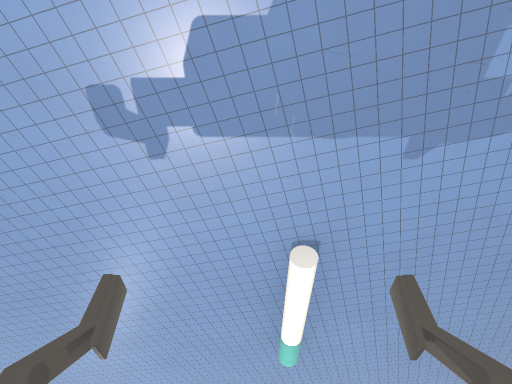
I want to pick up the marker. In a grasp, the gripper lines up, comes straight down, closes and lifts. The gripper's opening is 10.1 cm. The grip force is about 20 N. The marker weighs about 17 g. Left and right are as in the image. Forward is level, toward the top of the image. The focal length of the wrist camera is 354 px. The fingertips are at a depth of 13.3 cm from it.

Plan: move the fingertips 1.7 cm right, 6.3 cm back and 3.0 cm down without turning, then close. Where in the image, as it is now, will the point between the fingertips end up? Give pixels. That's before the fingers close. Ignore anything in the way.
(287, 297)

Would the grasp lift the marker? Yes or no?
No
